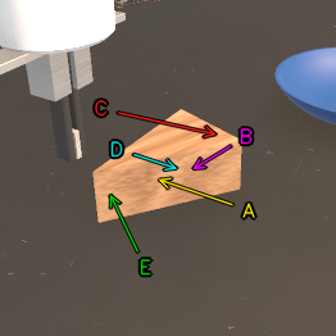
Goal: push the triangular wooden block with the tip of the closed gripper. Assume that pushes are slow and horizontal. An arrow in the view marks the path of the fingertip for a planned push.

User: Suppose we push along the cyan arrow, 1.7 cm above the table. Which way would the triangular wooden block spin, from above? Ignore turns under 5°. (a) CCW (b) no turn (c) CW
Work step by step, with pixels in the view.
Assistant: The push goes from (133, 154) to (175, 168).
In the view, it goes mostly right.
The center of mass is at (175, 163). Projected to the push's height, it's at (175, 168).
The push's line passes through the center of mass.
Pushing right, through the center of mass, slides it with almost no turn.
Answer: b
